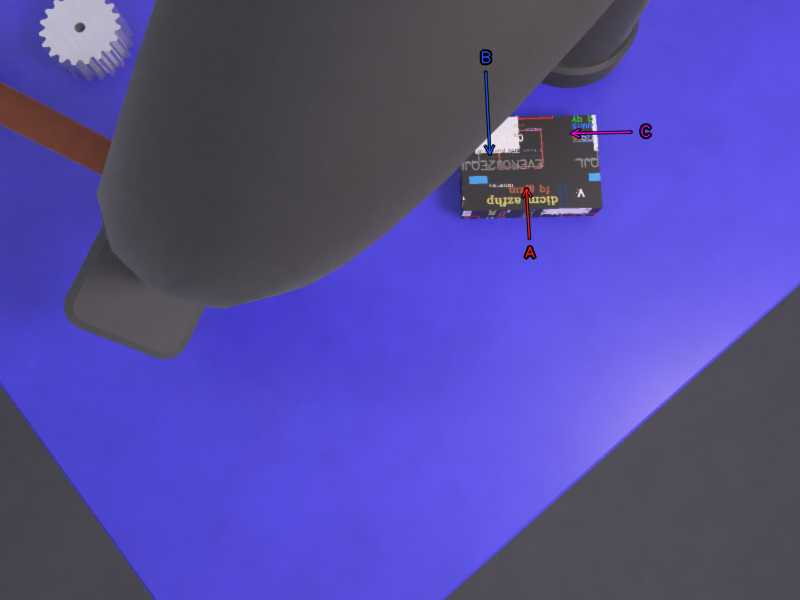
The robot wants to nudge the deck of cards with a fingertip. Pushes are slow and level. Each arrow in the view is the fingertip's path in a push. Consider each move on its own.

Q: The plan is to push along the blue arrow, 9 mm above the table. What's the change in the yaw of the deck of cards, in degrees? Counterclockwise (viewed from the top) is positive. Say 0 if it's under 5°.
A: 26

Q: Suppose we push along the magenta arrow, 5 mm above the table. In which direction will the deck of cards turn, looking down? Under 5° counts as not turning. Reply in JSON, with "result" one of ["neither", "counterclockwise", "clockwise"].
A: {"result": "counterclockwise"}

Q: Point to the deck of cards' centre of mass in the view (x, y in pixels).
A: (527, 167)
